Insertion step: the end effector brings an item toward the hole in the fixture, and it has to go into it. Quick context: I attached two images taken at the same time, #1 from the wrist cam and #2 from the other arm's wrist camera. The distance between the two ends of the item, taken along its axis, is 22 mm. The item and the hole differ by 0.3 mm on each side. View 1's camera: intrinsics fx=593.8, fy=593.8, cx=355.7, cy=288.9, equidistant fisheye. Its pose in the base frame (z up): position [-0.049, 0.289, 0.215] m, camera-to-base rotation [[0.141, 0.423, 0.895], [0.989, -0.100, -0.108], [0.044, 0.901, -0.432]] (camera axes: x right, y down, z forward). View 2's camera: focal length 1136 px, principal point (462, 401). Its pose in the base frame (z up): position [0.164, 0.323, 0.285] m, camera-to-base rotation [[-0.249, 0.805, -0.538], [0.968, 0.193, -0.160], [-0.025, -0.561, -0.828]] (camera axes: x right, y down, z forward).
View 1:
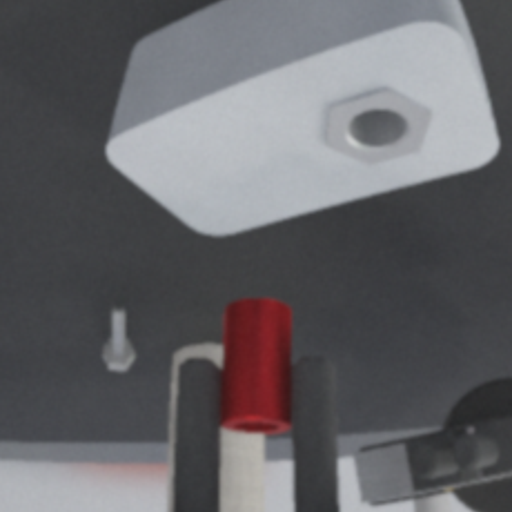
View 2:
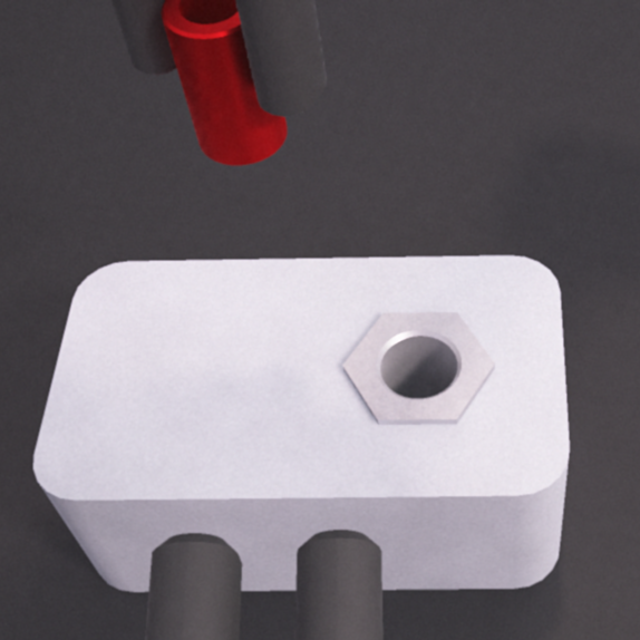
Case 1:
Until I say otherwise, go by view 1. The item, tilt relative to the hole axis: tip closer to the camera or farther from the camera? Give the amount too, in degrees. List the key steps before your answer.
If it were straight, the item would be seen about 66° from end-on
It's seen about 67° from end-on
Its rear end leans 67 - 66 = 1° farther from the camera, so its tip points closer to the camera
=> 1° closer
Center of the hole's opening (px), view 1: (377, 130)
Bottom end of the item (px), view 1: (258, 312)
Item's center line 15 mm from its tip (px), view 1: (256, 387)
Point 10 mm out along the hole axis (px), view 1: (380, 165)
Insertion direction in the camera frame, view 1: [-0.04, -0.90, 0.43]
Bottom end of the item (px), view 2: (242, 134)
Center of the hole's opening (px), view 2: (418, 364)
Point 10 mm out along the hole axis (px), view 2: (415, 328)
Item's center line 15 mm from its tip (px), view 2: (222, 50)
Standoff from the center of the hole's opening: 44.0 mm
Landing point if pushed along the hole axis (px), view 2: (288, 320)
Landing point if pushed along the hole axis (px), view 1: (265, 134)
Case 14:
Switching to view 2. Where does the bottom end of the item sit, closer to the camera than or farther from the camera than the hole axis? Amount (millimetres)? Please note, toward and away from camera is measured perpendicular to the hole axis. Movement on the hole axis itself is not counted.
14.4 mm farther
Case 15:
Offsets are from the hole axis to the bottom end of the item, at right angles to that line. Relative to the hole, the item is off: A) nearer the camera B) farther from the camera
B
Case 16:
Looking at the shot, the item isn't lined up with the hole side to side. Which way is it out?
Left
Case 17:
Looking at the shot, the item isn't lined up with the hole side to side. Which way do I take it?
Right
